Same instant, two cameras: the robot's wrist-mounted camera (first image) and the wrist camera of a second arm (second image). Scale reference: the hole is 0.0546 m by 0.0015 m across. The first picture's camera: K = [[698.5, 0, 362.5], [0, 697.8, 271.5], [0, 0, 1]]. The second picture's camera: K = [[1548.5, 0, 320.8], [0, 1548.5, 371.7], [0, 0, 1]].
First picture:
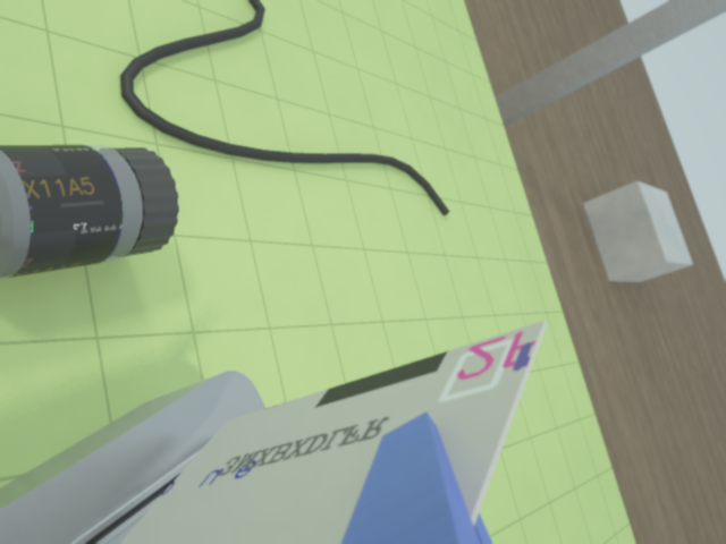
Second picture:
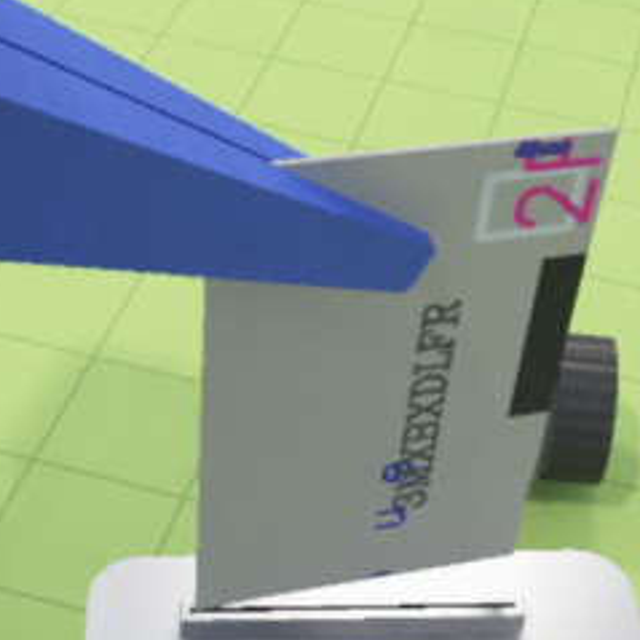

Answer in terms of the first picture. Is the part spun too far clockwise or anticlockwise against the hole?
anticlockwise

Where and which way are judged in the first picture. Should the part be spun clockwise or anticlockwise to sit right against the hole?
clockwise
